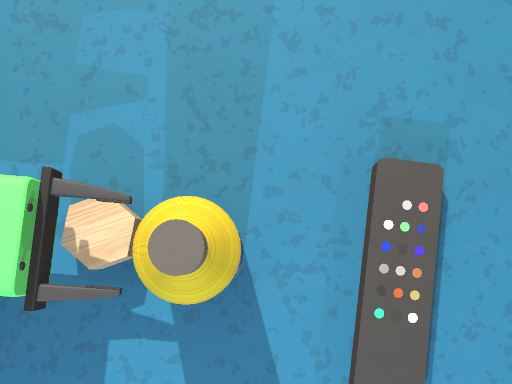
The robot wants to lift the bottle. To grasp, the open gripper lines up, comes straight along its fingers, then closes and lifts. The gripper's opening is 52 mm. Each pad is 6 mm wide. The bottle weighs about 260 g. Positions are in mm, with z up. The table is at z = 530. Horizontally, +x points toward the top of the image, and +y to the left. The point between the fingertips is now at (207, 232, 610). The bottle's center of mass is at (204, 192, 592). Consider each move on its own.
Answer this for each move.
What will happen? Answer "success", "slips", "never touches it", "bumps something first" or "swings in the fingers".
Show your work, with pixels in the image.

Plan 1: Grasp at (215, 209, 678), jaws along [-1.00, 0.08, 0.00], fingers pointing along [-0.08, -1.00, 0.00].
Open fingertips: (136, 278) and (147, 175)
Their height above the table: 148 mm
Way in: clear.
Between the pads: nothing. They close 5 mm short of it.
Answer: never touches it

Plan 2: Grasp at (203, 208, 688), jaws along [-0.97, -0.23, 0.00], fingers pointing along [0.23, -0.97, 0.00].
Open fingertips: (129, 198) and (152, 303)
Their height above the table: 158 mm
Way in: clear.
Between the pads: nothing. They close 31 mm to the side of it.
Answer: never touches it
